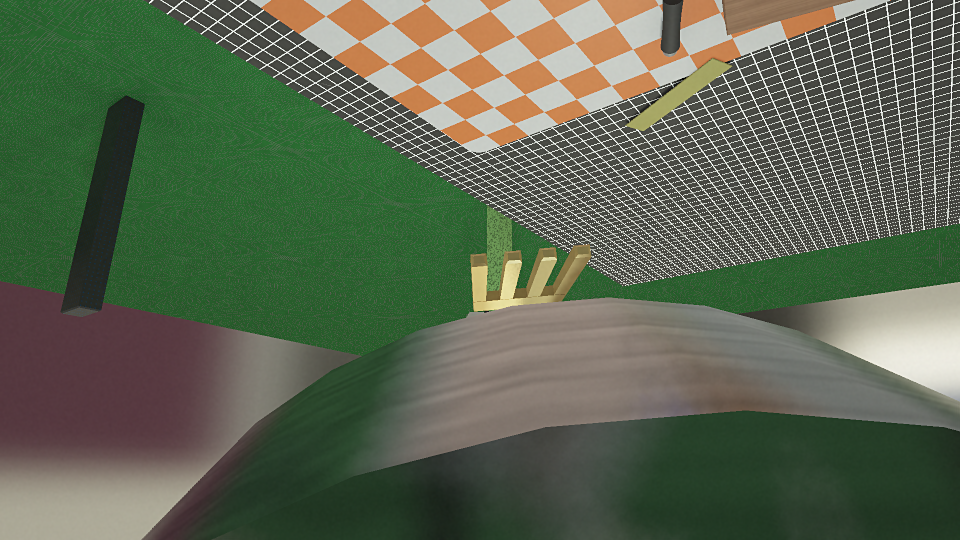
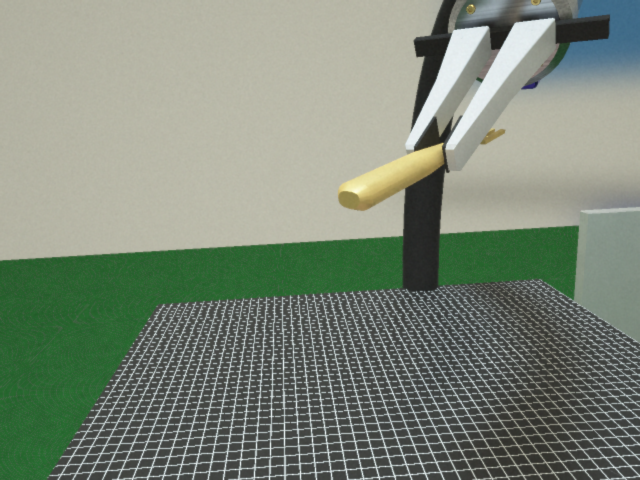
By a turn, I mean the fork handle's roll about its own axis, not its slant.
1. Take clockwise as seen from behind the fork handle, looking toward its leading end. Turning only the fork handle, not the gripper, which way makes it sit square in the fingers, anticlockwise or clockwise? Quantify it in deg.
Clockwise, 5 degrees
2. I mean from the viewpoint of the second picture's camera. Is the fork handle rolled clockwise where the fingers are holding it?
Yes
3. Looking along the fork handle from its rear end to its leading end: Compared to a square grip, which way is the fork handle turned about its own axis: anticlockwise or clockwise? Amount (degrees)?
Anticlockwise, 5 degrees
